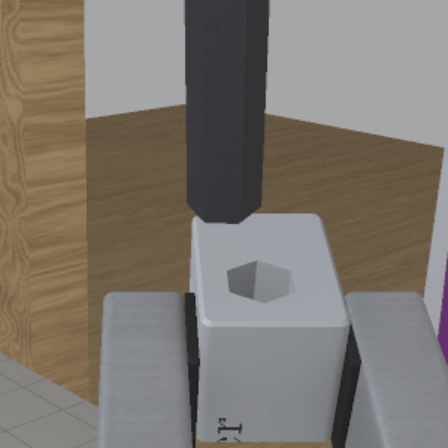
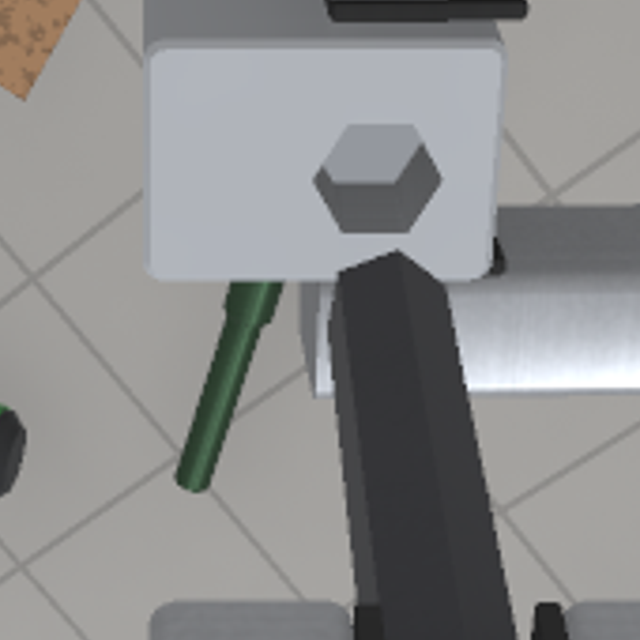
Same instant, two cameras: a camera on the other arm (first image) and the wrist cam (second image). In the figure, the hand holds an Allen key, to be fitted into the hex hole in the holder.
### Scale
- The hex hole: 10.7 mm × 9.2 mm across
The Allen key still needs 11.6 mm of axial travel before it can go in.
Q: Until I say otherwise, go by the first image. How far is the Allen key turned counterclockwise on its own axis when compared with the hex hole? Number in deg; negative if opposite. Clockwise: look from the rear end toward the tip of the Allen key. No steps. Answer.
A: 22

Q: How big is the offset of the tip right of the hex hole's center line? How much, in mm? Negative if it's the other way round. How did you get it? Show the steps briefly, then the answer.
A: Tip at (223, 209), hex hole at (260, 281)
Gap along the axis ≈ 11.6 mm
Pushed straight in, it lands at (219, 281)
Its miss has a component of 41.0 px left
Scale that way ≈ 7.12 px/mm
Offset = 41.0 / 7.12 = 5.8 mm
So: -5.8

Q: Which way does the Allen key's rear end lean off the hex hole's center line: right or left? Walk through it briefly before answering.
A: Tip at (223, 209)
20 mm back along its center line: (226, 63)
If it were straight, that would be at (233, 64)
The difference has a component of 7.0 px left
At about 8.3 px/mm, that's 7.0 / 8.3 = 0.8 mm
Its rear end leans asin(0.8 / 20) = 2° that way, so its tip points right
So: Left

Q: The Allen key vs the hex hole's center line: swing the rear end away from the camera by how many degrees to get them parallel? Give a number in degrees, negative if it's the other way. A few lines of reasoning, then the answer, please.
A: Tip at (223, 209)
20 mm back along its center line: (226, 63)
If it were straight, that would be at (233, 64)
The difference has a component of 0.4 px farther from the camera
At about 3.27 px/mm, that's 0.4 / 3.27 = 0.1 mm
Its rear end leans asin(0.1 / 20) = 0° that way
So: 0
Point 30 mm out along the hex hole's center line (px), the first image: (279, 77)
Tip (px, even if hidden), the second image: (385, 303)
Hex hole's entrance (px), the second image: (377, 180)
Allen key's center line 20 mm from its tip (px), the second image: (404, 425)
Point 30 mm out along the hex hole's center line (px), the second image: (411, 331)
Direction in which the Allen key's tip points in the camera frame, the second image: [0.02, -0.59, 0.81]
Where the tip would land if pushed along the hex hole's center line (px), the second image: (373, 247)
